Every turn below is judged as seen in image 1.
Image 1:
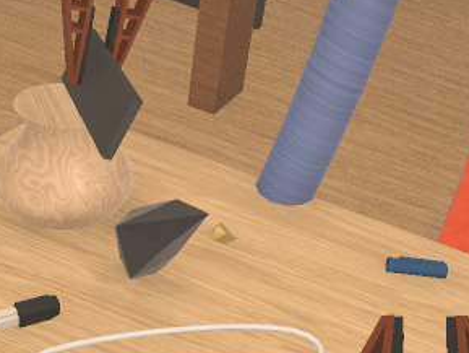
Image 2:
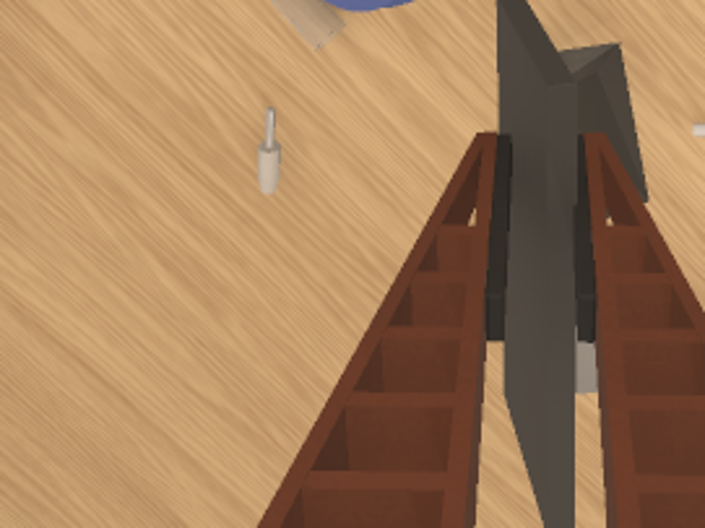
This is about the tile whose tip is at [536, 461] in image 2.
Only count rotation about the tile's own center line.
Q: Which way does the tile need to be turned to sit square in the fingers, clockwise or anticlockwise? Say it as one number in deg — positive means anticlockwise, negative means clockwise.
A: 15

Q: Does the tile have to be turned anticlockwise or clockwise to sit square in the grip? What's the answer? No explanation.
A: Anticlockwise
